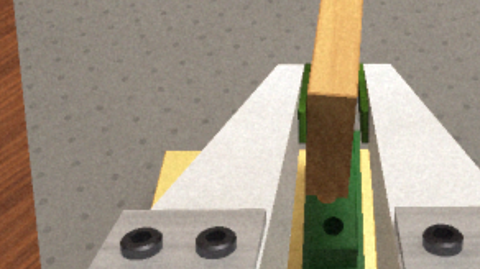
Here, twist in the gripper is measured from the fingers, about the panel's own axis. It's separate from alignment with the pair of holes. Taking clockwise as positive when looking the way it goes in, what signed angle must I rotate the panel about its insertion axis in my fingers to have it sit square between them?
-4°
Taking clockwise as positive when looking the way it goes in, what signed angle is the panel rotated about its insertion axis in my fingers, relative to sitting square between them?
4°
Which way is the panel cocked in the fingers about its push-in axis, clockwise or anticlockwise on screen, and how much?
clockwise, 4°
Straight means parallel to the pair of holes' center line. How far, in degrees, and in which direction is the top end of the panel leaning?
3° to the right
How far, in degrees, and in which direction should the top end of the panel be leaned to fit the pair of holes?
3° to the left
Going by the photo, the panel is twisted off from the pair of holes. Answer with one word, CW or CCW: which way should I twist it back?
CCW
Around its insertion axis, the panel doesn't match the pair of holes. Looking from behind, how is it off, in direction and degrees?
Clockwise by 4°
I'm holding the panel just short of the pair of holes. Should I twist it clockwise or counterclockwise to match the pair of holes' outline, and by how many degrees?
Counterclockwise, 4 degrees.
